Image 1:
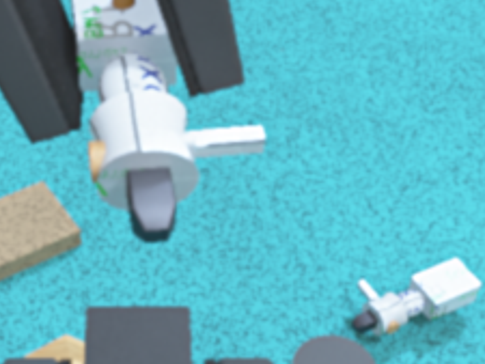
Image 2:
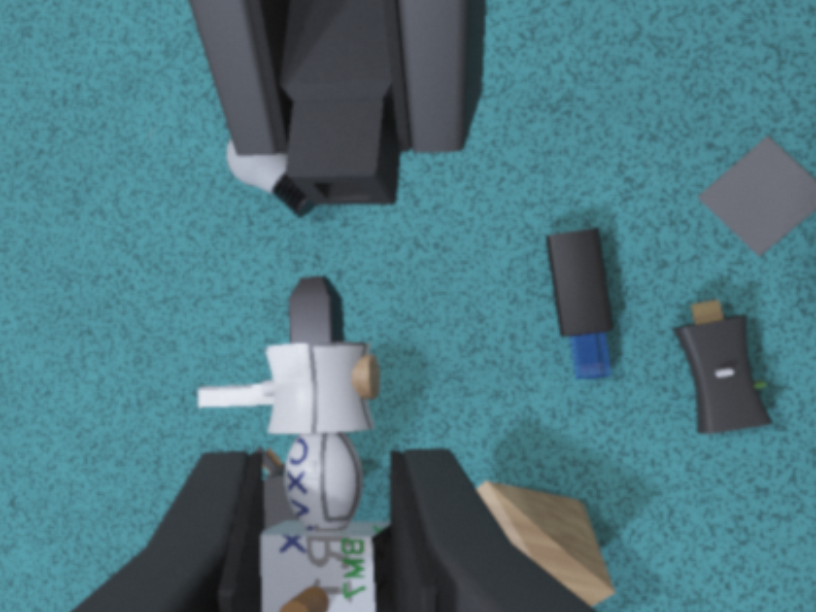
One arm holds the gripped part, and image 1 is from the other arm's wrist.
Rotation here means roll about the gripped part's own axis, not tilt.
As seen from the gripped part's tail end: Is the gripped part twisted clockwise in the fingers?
No

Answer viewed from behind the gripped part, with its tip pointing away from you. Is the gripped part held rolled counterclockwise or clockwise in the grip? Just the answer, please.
Counterclockwise
